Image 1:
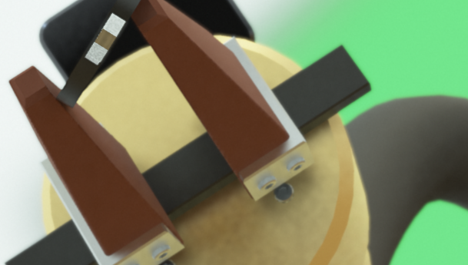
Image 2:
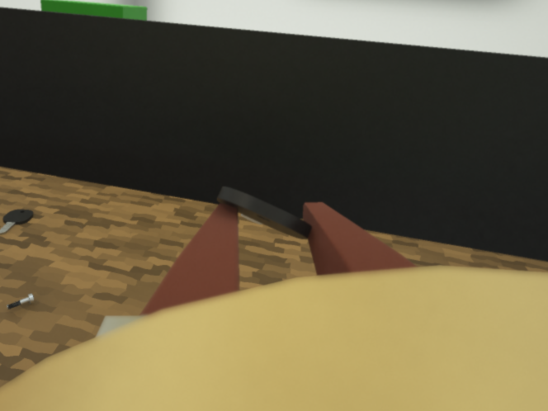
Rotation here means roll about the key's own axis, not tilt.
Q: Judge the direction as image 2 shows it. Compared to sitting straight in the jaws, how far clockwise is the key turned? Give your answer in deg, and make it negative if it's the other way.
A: 25
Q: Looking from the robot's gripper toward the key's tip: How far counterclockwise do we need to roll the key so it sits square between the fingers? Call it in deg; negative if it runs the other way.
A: 25
